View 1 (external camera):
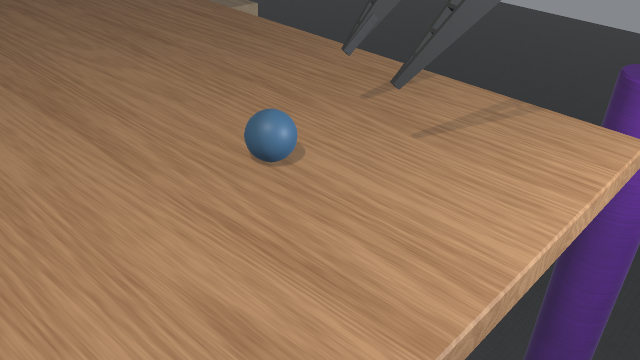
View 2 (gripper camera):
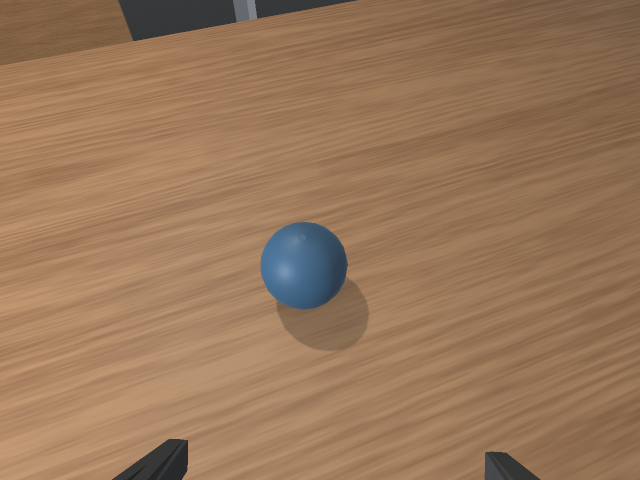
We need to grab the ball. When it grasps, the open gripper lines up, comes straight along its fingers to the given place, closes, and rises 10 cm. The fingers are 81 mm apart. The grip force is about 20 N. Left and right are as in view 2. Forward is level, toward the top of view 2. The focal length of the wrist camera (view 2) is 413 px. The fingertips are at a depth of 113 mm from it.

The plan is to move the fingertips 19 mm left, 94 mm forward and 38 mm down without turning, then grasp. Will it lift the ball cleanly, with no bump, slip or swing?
Yes.
